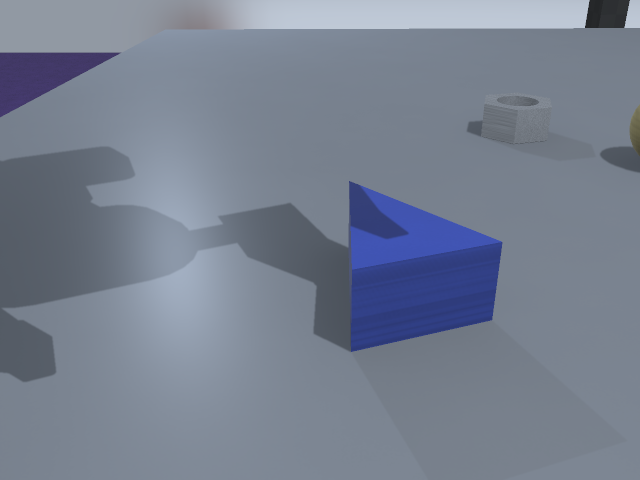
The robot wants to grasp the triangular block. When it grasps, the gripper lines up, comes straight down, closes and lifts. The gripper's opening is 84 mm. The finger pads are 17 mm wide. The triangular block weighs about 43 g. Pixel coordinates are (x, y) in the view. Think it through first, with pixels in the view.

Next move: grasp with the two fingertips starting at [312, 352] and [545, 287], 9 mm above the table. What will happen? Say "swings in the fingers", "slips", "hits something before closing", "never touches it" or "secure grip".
Way in: clear.
The fingers overlap it by 20 mm from their tips.
Width at the pads: 49 mm
Once gripped, the pads press on it head-on.
Weight: about 43 g
Center of mass: [396, 264], 21 mm horizontally from the middle of where it's gripped
The pads can hold that.
Answer: secure grip
